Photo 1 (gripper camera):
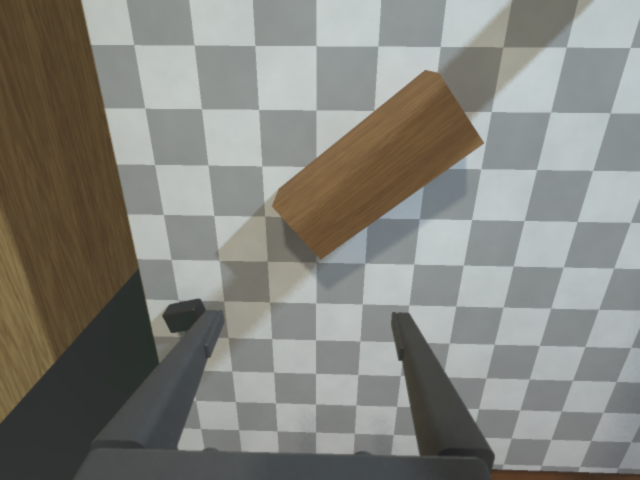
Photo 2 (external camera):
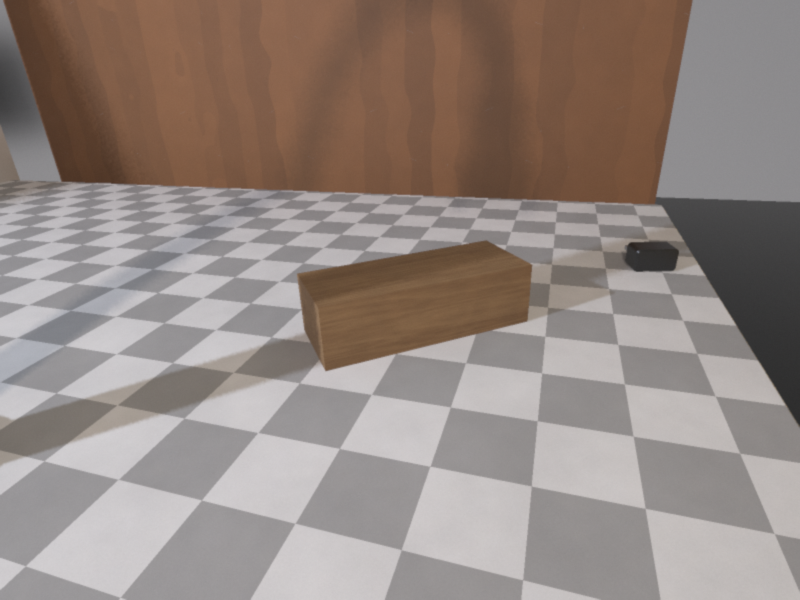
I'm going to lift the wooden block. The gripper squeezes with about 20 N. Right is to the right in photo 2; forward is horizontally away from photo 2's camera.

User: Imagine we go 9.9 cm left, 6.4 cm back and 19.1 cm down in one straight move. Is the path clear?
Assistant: Yes.
